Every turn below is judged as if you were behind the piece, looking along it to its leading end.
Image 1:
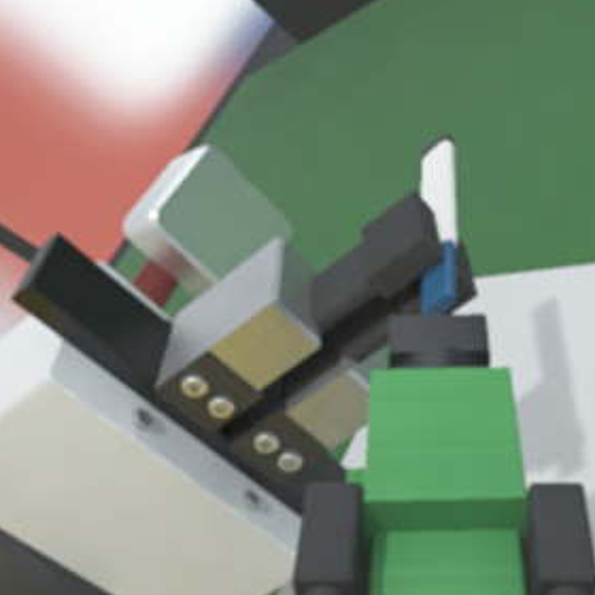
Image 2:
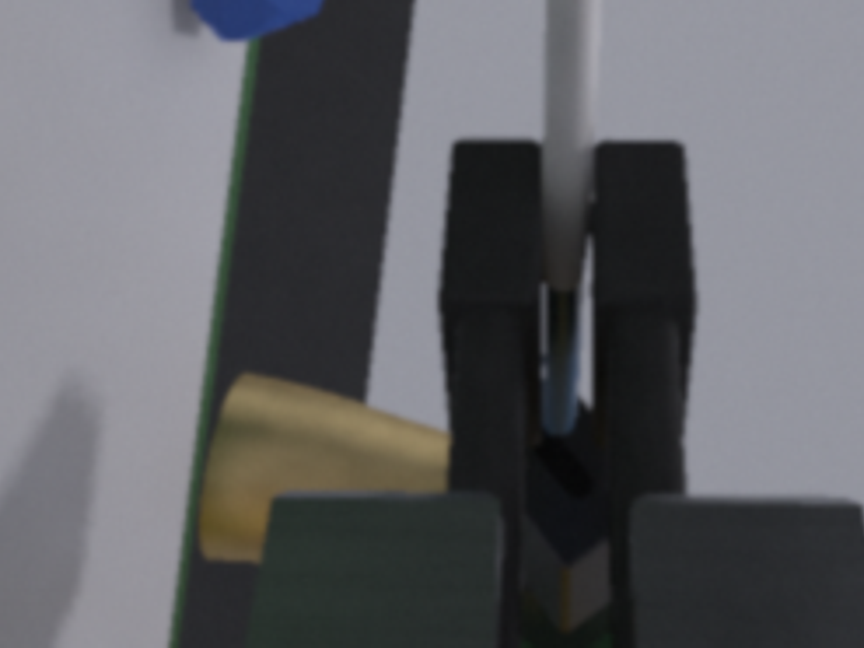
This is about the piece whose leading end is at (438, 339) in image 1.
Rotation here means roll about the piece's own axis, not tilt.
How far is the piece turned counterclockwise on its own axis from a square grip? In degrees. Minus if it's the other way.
0
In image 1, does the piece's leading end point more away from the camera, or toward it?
away
